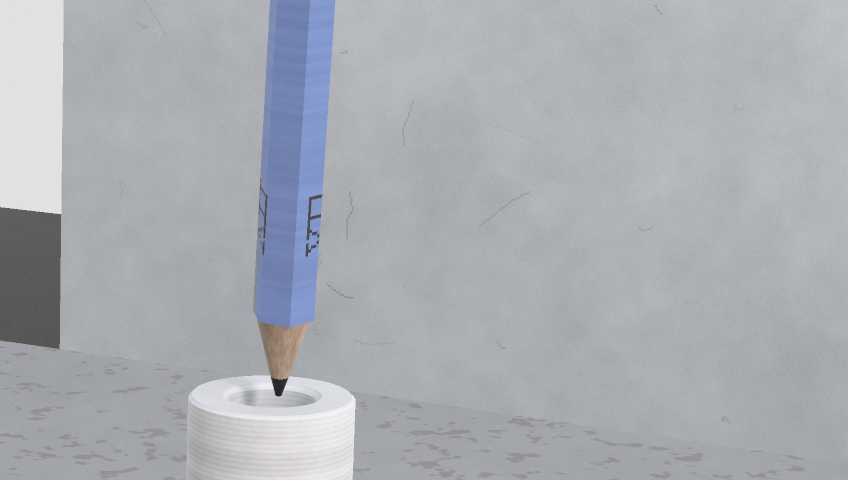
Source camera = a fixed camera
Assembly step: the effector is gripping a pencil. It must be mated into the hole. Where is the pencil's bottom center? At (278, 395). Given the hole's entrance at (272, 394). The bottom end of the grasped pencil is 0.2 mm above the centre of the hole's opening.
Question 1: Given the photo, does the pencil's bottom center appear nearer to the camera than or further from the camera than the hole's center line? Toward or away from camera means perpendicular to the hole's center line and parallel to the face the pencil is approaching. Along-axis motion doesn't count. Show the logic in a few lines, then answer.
Bottom at (278, 395), hole at (272, 394)
Gap along the axis ≈ 0.2 mm
Pushed straight in, it lands at (278, 397)
Its miss has a component of 2.0 px nearer to the camera
Scale that way ≈ 2.22 px/mm
Offset = 2.0 / 2.22 = 0.9 mm
Answer: Nearer

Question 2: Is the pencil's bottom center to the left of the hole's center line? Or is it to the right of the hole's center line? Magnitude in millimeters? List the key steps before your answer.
Bottom at (278, 395), hole at (272, 394)
Gap along the axis ≈ 0.2 mm
Pushed straight in, it lands at (278, 397)
Its miss has a component of 6.1 px to the right
Scale that way ≈ 8.85 px/mm
Offset = 6.1 / 8.85 = 0.7 mm
Answer: 0.7 mm right

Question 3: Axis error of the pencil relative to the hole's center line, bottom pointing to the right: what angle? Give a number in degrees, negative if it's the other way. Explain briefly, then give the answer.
Bottom at (278, 395)
30 mm back along its center line: (293, 142)
If it were straight, that would be at (286, 131)
The difference has a component of 7.4 px to the right
At about 9.19 px/mm, that's 7.4 / 9.19 = 0.8 mm
Its top leans asin(0.8 / 30) = 2° that way, so its bottom points to the left
Answer: -2

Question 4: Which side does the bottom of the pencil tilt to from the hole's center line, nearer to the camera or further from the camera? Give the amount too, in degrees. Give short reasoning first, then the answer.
If it were straight, the pencil would be seen about 75° from end-on
It's seen about 65° from end-on
Its top leans 75 - 65 = 10° nearer to the camera, so its bottom points further from the camera
Answer: 10° further

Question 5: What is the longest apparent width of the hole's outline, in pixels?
87

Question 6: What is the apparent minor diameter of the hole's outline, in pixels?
22

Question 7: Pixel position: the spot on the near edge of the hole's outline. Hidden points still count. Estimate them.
(271, 406)

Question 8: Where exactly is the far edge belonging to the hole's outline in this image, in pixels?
(272, 384)

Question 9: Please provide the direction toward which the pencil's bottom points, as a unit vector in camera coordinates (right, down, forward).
[-0.08, 0.93, 0.35]

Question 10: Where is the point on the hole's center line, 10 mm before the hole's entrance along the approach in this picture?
(274, 308)

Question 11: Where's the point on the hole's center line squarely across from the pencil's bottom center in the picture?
(272, 393)
